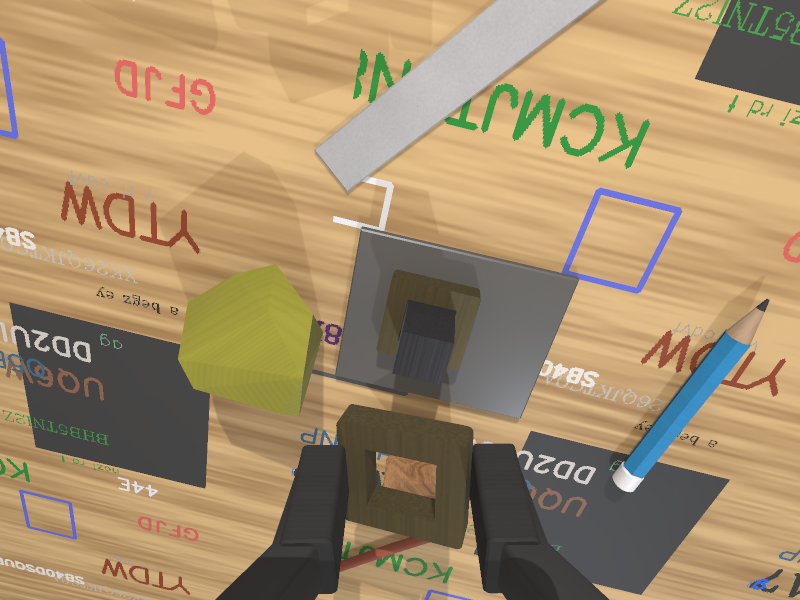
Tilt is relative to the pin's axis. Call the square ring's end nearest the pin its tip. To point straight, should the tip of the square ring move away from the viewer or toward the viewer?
toward
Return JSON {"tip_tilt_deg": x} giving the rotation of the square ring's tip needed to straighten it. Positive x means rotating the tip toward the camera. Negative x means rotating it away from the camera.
{"tip_tilt_deg": 3}
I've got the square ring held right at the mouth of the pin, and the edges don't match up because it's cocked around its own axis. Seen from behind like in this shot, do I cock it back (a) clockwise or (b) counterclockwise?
a
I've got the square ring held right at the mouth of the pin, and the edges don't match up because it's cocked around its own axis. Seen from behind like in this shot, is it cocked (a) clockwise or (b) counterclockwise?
b
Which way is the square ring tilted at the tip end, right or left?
Right
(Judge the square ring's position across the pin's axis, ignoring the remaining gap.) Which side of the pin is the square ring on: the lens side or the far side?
the far side
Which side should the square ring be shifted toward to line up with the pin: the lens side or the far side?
the lens side
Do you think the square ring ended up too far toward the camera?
No
